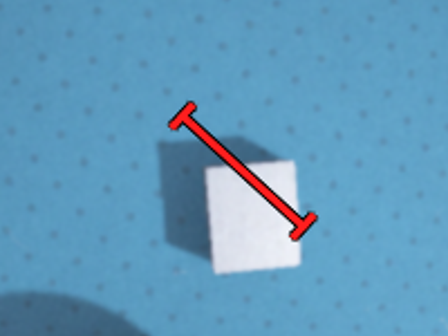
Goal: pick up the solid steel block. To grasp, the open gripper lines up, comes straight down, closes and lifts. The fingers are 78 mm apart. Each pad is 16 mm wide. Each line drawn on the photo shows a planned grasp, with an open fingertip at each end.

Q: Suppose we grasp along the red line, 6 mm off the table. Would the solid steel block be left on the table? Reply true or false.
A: true
